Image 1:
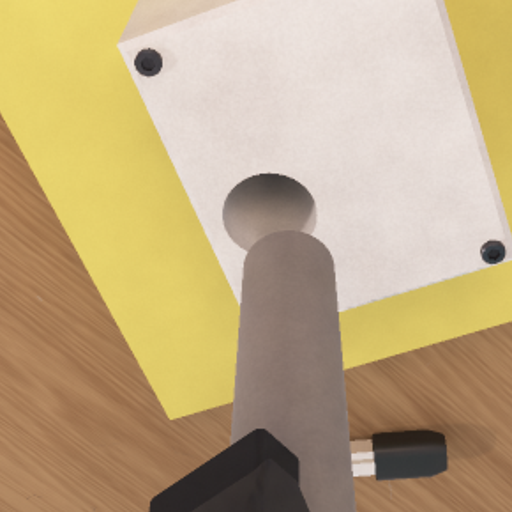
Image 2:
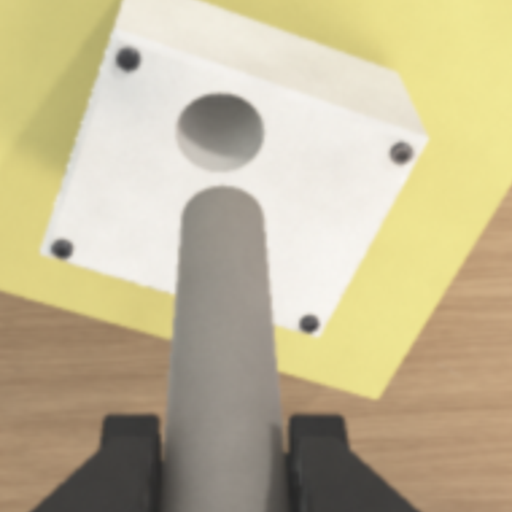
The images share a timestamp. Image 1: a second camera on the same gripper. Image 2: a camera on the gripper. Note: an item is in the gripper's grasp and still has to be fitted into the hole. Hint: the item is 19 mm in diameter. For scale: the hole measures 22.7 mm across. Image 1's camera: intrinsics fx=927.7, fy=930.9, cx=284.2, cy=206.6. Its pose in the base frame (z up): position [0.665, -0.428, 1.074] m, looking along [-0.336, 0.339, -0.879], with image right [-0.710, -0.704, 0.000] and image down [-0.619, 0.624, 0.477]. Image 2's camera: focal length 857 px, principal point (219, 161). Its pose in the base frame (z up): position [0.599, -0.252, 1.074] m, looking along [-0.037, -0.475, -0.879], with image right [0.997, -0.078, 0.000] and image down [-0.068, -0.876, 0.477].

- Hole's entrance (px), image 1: (269, 215)
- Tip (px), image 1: (288, 270)
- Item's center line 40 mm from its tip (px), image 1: (289, 397)
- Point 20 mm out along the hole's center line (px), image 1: (268, 260)
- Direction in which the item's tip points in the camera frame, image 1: [0.00, -0.48, 0.88]
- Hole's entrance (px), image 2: (220, 133)
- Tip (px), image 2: (222, 221)
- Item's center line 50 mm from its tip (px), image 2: (223, 377)
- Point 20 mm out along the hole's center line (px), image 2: (220, 172)
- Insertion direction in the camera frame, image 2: [0.00, -0.48, 0.88]
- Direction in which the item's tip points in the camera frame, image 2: [0.00, -0.48, 0.88]
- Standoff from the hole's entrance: 31.4 mm
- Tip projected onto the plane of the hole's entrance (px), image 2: (222, 155)
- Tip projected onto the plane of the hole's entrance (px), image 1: (288, 198)
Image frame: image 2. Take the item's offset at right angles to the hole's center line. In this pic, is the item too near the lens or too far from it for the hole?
Too far
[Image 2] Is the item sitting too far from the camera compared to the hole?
Yes
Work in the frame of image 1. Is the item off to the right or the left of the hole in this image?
The right
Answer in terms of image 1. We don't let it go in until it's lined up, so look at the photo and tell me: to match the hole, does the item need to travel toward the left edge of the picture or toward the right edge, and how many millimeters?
Toward the left edge, 4.4 mm
